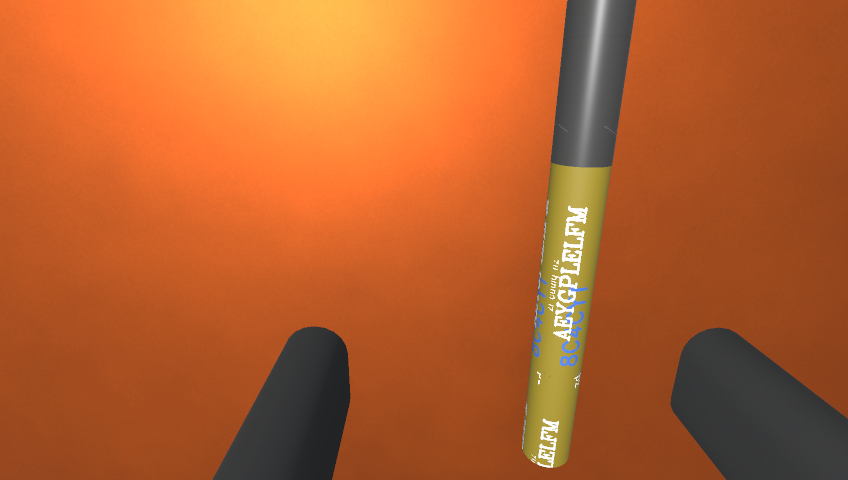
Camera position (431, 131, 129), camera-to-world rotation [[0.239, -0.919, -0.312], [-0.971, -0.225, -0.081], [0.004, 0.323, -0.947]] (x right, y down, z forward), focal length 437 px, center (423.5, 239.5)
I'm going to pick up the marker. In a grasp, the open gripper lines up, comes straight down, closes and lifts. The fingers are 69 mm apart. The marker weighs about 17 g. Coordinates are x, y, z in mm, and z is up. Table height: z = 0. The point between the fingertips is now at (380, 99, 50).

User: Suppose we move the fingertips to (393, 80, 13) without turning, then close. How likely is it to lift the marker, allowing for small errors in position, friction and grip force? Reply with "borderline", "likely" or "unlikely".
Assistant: borderline

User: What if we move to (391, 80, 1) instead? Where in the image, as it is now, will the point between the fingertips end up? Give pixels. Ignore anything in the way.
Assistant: (551, 263)

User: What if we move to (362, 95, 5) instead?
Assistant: (478, 337)

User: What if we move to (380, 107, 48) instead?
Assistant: (474, 359)

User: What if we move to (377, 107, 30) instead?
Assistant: (462, 330)

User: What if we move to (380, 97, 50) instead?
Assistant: (522, 375)

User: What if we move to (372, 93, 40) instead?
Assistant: (517, 379)
